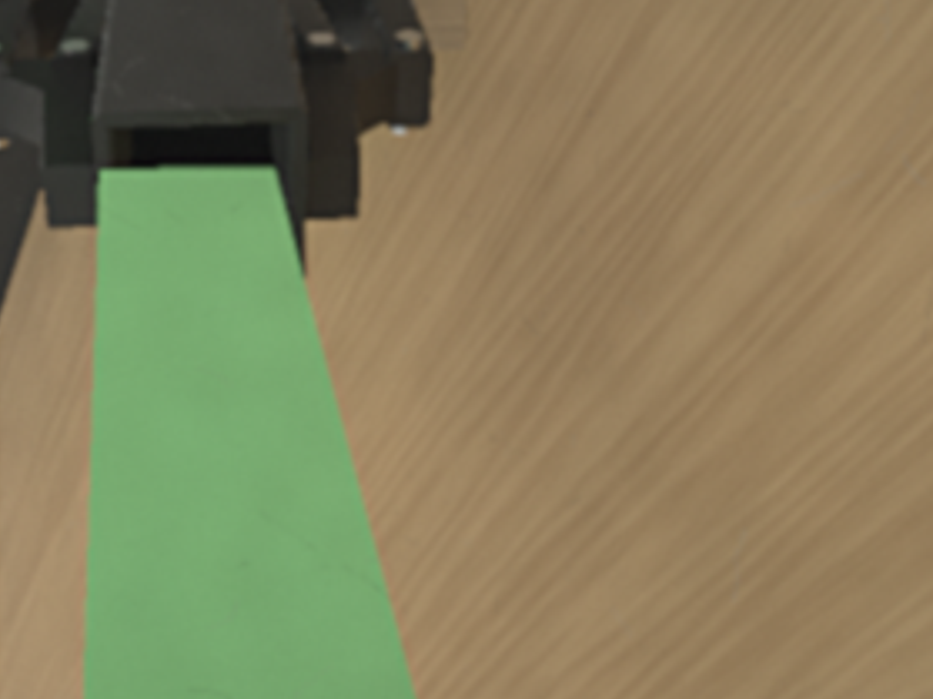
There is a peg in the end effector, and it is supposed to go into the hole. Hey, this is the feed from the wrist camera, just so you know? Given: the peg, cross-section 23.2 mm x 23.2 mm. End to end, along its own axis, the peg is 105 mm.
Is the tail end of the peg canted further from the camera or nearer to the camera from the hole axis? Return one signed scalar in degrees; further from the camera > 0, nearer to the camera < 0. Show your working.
Tip at (186, 246)
50 mm back along its center line: (209, 472)
If it were straight, that would be at (186, 503)
The difference has a component of 29.1 px nearer to the camera
At about 7.28 px/mm, that's 29.1 / 7.28 = 4.0 mm
Its tail end leans asin(4.0 / 50) = 5° that way, so its tip points further from the camera
So: -5

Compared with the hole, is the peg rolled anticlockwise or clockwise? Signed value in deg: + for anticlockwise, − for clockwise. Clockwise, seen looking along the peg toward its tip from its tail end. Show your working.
Across its tip, its midline runs from (101, 247) to (270, 245)
Matched to the hole, that would run from (101, 251) to (270, 242)
So it's rolled about 3° clockwise
So: -3

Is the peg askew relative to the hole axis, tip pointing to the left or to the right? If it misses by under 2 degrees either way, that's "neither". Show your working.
Tip at (186, 246)
50 mm back along its center line: (209, 472)
If it were straight, that would be at (186, 503)
The difference has a component of 23.4 px to the right
At about 9.72 px/mm, that's 23.4 / 9.72 = 2.4 mm
Its tail end leans asin(2.4 / 50) = 3° that way, so its tip points to the left
So: Left

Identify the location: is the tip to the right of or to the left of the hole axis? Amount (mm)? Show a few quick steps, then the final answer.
Tip at (186, 246), hole at (202, 203)
Gap along the axis ≈ 11.4 mm
Pushed straight in, it lands at (186, 204)
Its miss has a component of 16.2 px to the left
Scale that way ≈ 6.9 px/mm
Offset = 16.2 / 6.9 = 2.3 mm
So: Left, 2.3 mm
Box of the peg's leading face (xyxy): [99, 168, 273, 321]
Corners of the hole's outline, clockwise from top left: (110, 129), (288, 123), (288, 272), (121, 277)
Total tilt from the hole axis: 5 degrees
